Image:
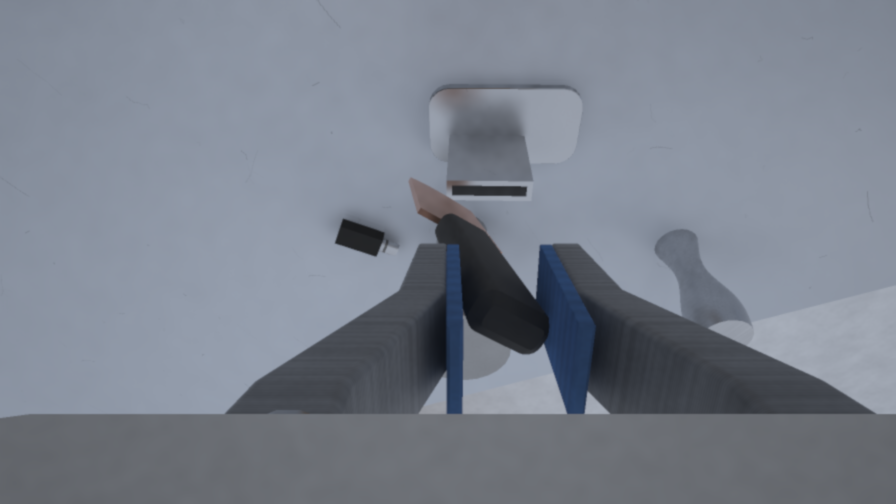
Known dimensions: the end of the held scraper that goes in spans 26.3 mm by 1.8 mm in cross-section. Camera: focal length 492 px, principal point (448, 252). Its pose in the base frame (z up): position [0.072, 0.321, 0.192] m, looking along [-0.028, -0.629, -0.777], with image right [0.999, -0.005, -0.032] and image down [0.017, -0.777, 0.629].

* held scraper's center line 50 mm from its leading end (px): (456, 225)
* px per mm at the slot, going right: 2.6
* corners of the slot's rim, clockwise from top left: (451, 185), (527, 186), (526, 196), (451, 195)
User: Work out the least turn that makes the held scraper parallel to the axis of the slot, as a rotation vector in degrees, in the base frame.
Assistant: [21, -9, 0]
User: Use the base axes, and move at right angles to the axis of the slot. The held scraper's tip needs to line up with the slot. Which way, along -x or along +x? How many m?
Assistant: +x, 0.0198 m
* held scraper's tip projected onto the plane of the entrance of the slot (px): (438, 188)
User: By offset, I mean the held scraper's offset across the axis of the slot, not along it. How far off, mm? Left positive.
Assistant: 19.8 mm
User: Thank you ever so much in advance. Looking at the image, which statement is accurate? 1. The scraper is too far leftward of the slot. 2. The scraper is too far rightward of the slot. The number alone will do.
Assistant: 1
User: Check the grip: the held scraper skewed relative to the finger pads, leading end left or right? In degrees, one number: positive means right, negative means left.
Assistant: -7
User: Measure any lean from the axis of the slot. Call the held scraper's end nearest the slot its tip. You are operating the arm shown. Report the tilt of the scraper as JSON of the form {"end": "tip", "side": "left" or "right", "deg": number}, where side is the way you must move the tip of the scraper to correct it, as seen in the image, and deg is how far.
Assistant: {"end": "tip", "side": "right", "deg": 9}
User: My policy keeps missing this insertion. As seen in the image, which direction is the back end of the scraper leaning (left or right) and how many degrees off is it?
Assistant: Right, 9 degrees
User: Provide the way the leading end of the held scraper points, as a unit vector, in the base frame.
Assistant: [-0.16, -0.36, -0.92]
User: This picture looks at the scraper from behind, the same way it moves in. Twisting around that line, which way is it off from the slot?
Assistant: Clockwise.
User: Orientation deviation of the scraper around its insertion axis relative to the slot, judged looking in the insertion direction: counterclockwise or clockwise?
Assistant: clockwise
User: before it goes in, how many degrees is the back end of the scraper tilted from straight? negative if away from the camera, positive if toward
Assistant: +21°
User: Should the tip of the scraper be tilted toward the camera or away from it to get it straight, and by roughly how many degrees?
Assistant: Toward the camera, 21°
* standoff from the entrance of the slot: 0.0030 m
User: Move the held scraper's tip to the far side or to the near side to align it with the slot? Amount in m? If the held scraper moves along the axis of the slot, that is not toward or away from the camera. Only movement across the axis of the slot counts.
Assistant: far side, 0.0009 m
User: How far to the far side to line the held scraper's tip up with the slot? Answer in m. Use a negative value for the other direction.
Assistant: 0.0009
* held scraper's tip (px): (438, 192)
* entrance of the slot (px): (489, 190)
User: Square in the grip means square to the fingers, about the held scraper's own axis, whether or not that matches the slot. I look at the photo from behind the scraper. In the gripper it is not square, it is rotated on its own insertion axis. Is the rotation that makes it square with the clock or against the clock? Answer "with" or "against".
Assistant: against
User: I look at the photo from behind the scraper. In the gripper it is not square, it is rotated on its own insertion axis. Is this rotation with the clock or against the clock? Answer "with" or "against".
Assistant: with
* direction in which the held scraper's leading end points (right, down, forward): [-0.12, -0.30, 0.94]
